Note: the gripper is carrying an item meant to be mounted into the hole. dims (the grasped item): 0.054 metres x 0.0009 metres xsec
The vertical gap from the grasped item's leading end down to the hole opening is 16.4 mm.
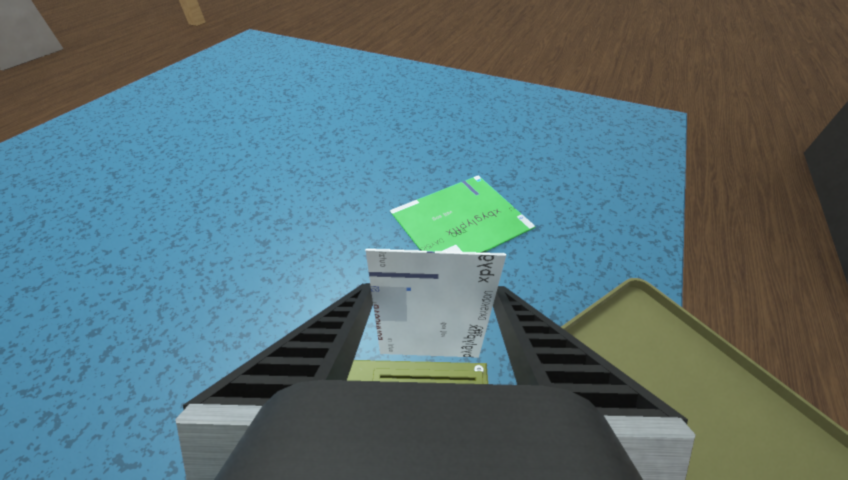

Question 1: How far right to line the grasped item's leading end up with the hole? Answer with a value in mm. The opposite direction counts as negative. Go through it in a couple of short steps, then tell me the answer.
Bottom at x=429, y=355, hole at x=427, y=377
Gap along the axis ≈ 16.4 mm
Pushed straight in, it lands at x=429, y=368
Its miss has a component of 1.5 px right
Scale that way ≈ 1.74 px/mm
Offset = 1.5 / 1.74 = 0.9 mm
Answer: -0.9
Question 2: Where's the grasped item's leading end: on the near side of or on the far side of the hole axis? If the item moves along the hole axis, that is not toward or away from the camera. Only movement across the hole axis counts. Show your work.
Bottom at x=429, y=355, hole at x=427, y=377
Gap along the axis ≈ 16.4 mm
Pushed straight in, it lands at x=429, y=368
Its miss has a component of 9.5 px to the far side
Scale that way ≈ 1.69 px/mm
Offset = 9.5 / 1.69 = 5.6 mm
Answer: Far side
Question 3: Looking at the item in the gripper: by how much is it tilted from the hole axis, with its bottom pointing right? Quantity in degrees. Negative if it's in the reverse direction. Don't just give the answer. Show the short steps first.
Bottom at x=429, y=355
50 mm back along its center line: x=432, y=304
If it were straight, that would be at x=429, y=304
The difference has a component of 2.9 px right
At about 2.21 px/mm, that's 2.9 / 2.21 = 1.3 mm
Its top leans asin(1.3 / 50) = 1° that way, so its bottom points left
Answer: -1
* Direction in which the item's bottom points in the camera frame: [-0.02, 0.68, 0.73]
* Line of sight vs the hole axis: 23°
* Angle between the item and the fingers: 58°
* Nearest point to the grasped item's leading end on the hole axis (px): x=427, y=364
